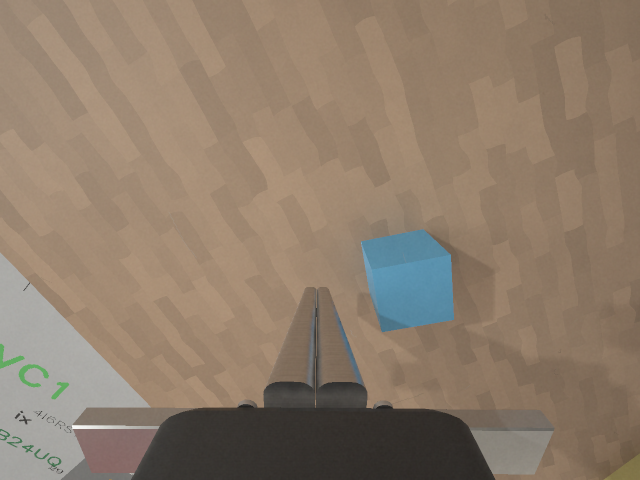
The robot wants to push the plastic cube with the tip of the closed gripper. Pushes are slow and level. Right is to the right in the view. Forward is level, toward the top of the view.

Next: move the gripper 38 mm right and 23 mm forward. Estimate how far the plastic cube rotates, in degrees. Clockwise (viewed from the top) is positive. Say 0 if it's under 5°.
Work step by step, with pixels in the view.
The push goes from [316, 300] to [396, 259].
In the view, it goes mostly right.
The center of mass is at [403, 277]. Projected to the push's height, it's at [408, 284].
The push's line passes above the center of mass.
Pushing right, above the center of mass, turns it clockwise.
Answer: 35

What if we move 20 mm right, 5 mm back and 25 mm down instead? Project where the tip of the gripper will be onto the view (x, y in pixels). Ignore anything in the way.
[351, 284]

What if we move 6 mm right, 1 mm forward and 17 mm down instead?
[326, 282]
